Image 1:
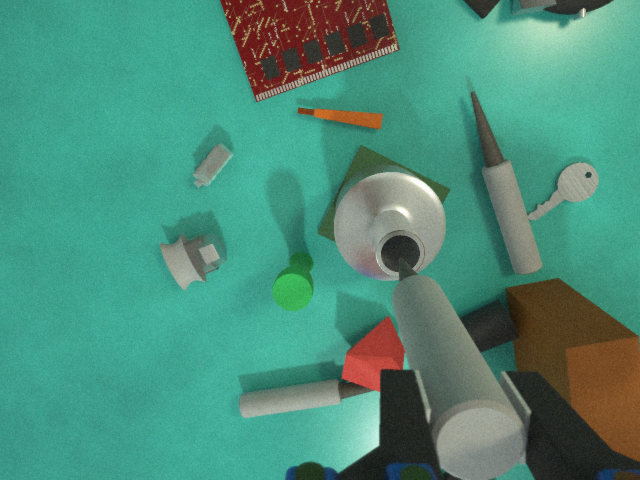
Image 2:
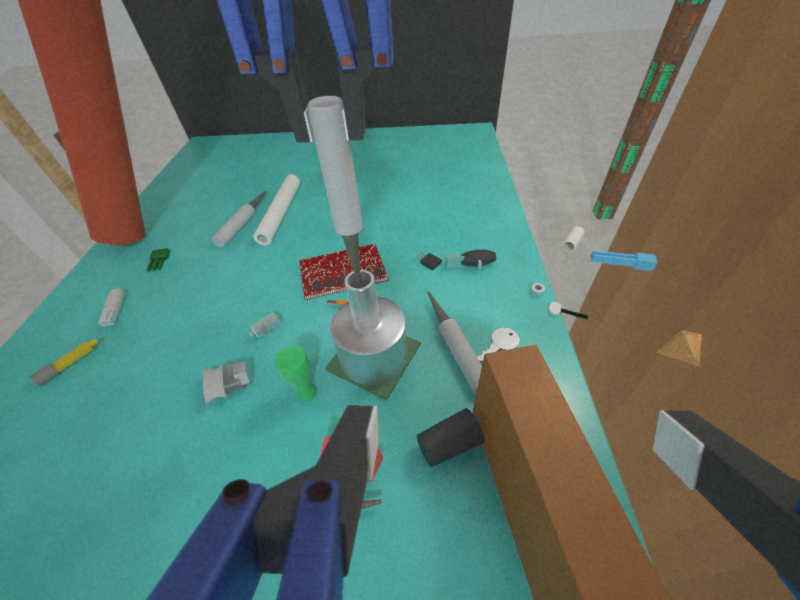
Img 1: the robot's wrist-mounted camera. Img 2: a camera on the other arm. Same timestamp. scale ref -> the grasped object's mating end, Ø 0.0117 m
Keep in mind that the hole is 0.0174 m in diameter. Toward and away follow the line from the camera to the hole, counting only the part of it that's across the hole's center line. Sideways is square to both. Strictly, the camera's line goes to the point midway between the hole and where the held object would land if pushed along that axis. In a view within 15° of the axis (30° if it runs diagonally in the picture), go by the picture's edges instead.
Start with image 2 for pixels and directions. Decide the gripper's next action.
Move the grasped object 2.6 mm away from the camera. Then guide it straight in.
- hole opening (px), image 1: (400, 253)
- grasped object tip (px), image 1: (400, 260)
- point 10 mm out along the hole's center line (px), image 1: (403, 260)
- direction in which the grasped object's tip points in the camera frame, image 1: [0.06, -0.24, 0.97]
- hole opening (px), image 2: (359, 279)
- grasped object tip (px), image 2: (359, 281)
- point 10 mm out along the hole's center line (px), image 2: (357, 269)
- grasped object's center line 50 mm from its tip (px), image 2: (348, 223)
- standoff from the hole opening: 1.1 mm
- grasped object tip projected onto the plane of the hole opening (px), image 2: (359, 282)
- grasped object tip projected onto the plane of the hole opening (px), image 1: (400, 259)
